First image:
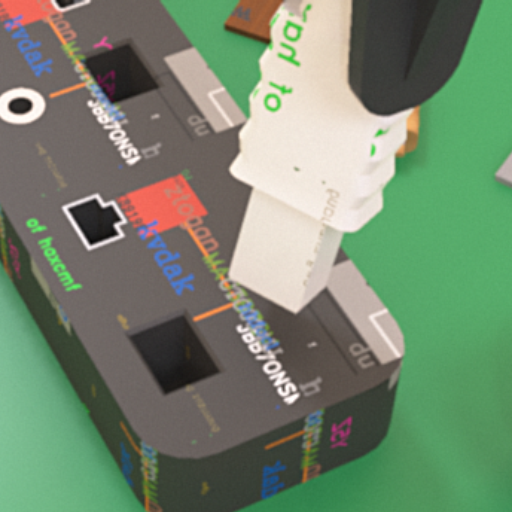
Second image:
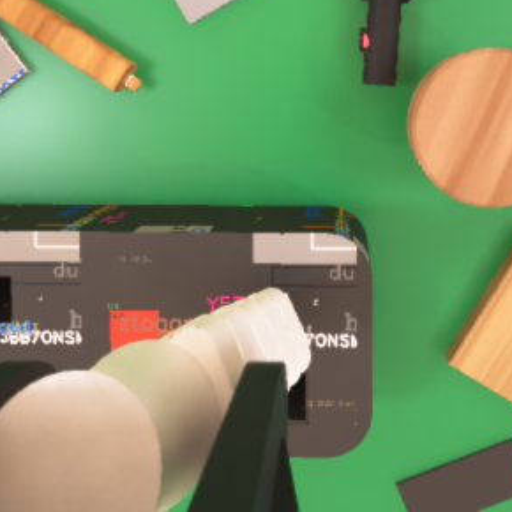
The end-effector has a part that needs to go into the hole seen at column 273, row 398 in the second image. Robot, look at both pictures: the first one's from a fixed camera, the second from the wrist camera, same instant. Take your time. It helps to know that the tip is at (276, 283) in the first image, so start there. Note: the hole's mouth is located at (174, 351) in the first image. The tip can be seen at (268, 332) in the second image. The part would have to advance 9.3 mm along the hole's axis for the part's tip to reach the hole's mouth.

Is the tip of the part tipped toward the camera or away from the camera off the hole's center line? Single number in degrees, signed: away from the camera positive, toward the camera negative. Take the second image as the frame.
15.6
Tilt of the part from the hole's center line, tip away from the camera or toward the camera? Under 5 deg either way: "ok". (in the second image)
away
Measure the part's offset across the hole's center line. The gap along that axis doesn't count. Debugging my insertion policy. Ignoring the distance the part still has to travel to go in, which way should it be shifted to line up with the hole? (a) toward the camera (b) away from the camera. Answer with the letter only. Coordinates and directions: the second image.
b
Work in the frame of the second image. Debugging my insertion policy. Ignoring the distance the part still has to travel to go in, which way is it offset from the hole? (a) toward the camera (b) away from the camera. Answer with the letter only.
a
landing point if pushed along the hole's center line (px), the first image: (273, 312)
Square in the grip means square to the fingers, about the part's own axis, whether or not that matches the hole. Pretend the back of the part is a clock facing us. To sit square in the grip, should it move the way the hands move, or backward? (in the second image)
It should move the way the hands move, 28.6°.
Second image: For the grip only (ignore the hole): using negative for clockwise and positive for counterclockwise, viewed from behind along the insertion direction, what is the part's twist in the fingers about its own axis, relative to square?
28.6°
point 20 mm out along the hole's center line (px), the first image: (174, 288)
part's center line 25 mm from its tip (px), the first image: (309, 178)
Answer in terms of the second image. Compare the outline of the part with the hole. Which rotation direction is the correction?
Clockwise
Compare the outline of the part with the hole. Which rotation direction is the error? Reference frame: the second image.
Counterclockwise
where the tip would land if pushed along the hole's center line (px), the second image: (274, 313)
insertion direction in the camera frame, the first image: [0.01, 0.57, 0.82]
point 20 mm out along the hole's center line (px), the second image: (260, 459)
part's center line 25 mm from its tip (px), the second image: (231, 359)
